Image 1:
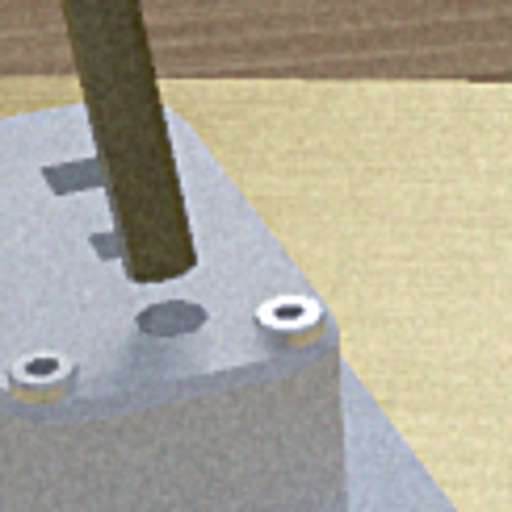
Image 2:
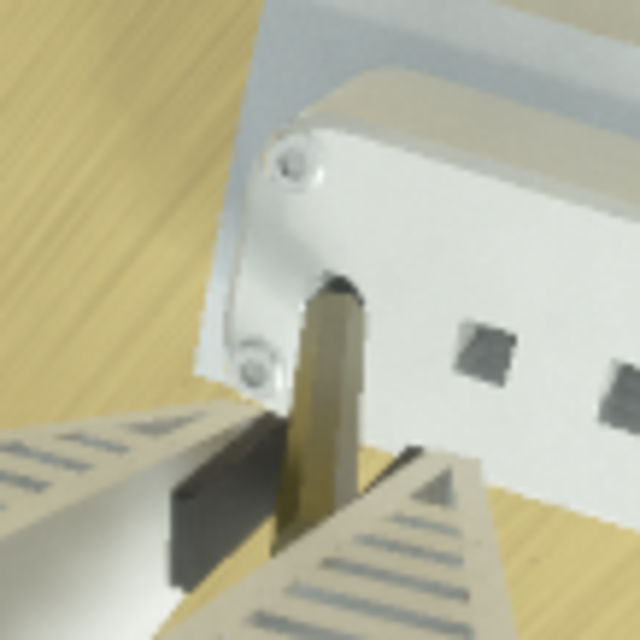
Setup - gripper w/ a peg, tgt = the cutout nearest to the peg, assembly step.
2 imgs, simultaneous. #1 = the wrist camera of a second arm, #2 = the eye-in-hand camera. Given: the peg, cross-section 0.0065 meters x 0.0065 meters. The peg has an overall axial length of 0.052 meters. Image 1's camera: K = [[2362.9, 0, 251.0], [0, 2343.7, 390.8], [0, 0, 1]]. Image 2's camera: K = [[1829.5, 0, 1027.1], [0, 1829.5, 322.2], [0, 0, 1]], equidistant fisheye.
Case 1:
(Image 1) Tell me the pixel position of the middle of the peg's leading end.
[162, 274]
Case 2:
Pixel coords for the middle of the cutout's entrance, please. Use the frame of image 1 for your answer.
[171, 318]
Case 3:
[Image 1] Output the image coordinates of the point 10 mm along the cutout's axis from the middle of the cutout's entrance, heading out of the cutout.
[163, 225]
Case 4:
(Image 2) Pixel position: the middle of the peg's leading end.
[334, 321]
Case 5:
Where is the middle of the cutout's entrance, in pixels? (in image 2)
[333, 305]
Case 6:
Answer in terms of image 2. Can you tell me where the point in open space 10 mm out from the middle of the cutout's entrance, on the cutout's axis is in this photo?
[301, 337]
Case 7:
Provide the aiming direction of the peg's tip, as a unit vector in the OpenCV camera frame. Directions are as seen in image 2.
[-0.31, -0.35, 0.88]
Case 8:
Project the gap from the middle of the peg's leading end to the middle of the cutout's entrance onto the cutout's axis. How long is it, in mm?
4 mm
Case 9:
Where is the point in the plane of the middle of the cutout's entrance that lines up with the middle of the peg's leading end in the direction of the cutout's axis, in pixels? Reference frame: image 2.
[347, 308]
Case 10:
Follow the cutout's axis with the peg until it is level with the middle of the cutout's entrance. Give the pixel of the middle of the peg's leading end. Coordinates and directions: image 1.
[166, 311]
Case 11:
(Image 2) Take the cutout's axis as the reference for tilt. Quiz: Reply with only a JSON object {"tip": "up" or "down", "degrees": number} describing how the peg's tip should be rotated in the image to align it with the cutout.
{"tip": "down", "degrees": 2}
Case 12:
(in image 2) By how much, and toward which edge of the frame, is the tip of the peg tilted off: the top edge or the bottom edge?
2° toward the top edge
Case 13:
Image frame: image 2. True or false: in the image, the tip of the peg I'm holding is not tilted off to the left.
False
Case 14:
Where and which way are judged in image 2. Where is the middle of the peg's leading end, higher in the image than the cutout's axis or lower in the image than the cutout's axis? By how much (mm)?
0 mm
